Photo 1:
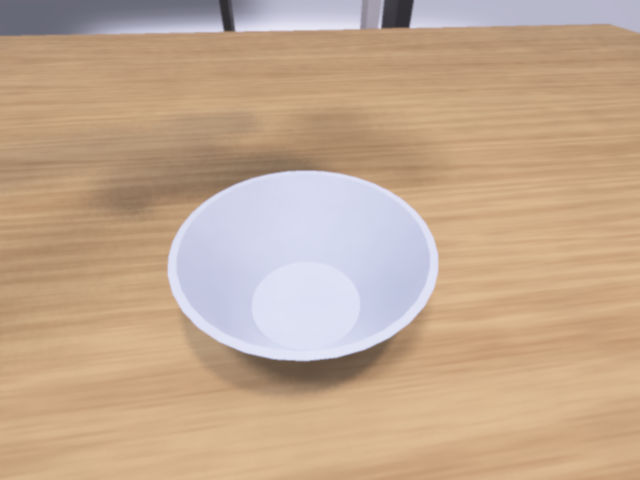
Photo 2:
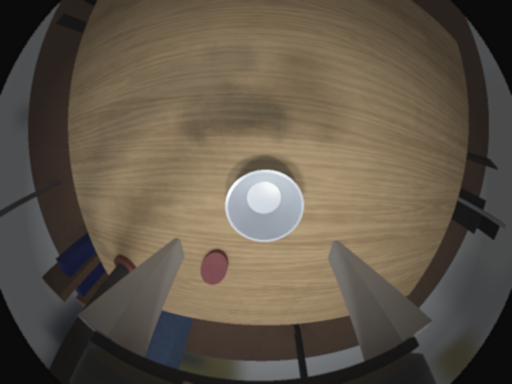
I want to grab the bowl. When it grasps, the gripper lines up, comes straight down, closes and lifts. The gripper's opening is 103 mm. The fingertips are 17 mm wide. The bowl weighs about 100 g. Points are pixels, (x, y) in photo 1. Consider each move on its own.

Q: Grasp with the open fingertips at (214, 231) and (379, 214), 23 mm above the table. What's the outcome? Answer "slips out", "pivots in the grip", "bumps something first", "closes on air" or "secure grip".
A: bumps something first

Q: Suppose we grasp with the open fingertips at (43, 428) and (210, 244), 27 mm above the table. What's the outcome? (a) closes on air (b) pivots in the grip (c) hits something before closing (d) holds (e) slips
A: c
